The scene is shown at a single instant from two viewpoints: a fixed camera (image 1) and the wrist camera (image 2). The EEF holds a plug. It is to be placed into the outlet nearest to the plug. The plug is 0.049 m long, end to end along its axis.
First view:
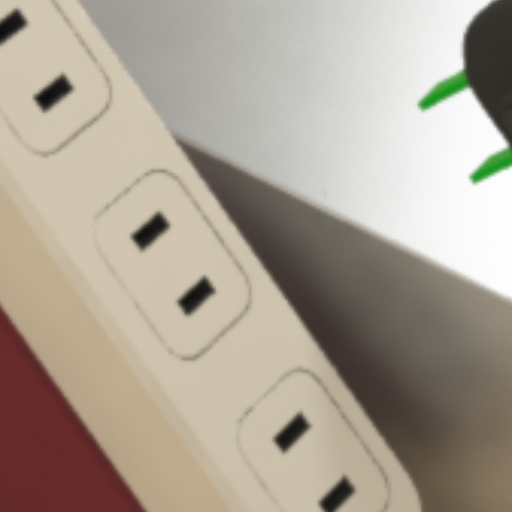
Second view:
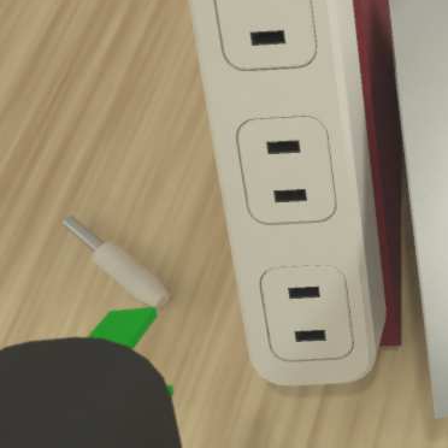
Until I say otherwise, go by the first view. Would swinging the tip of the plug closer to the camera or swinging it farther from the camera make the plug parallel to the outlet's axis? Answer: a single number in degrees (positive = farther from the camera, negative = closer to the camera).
4
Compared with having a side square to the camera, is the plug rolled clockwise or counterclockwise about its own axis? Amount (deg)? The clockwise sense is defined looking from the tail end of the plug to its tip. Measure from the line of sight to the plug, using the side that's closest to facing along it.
12° counterclockwise
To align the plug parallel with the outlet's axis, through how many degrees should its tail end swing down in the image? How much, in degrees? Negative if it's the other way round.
1
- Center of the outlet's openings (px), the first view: (173, 263)
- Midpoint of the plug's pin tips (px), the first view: (453, 134)
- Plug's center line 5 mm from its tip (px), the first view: (478, 122)
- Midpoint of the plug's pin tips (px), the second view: (143, 351)
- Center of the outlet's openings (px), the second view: (286, 171)
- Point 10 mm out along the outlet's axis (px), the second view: (273, 187)
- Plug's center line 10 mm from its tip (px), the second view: (108, 401)
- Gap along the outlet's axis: 67.9 mm
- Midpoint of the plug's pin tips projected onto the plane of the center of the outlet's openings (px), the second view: (286, 173)
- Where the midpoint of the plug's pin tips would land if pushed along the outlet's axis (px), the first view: (174, 266)
